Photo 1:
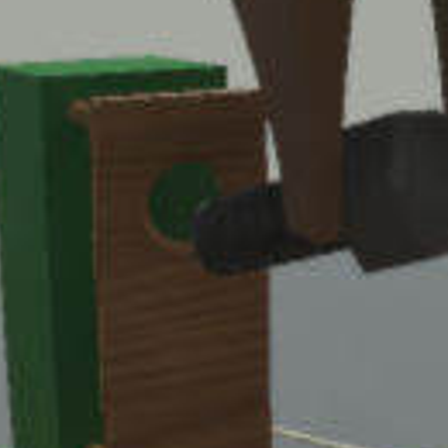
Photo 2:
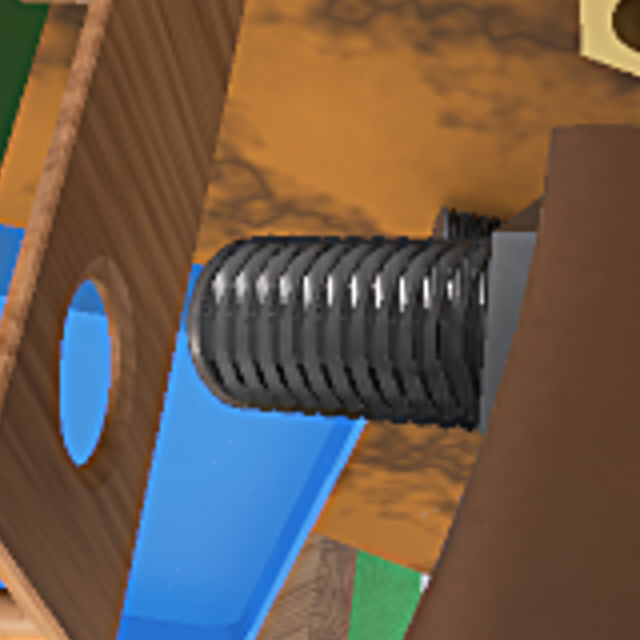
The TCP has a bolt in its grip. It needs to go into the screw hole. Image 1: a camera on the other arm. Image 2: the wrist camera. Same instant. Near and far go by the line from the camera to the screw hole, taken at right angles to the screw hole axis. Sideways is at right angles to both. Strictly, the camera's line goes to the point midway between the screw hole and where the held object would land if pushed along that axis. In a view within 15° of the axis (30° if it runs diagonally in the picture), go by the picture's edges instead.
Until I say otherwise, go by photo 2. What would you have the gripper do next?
Swing the bolt's tail end 2 degrees toward the top of the picture and 32 degrees away from the viewer, pivoting on its tip. Move the bolt 5 mm toward the bottom of the picture and 2 mm toward the viewer. Then guide it straight in.
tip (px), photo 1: (216,239)
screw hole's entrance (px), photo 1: (188,202)
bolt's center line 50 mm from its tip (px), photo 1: (437,181)
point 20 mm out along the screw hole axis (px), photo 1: (231,220)
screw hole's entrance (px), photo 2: (100,372)
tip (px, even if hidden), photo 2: (247,321)
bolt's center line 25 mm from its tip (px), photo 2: (466,333)
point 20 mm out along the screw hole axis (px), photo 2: (324,372)
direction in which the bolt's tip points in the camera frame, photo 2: [-0.85, 0.01, 0.53]
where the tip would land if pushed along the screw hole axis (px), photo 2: (110,321)
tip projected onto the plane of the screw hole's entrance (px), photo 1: (190,227)
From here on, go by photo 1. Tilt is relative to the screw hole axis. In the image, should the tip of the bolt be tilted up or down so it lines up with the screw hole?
up
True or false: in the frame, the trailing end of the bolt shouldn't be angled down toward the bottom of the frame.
False
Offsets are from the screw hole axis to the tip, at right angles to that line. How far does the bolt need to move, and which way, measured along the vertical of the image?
4 mm toward the top
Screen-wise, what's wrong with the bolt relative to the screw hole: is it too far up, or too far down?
It's too far down on the screen.
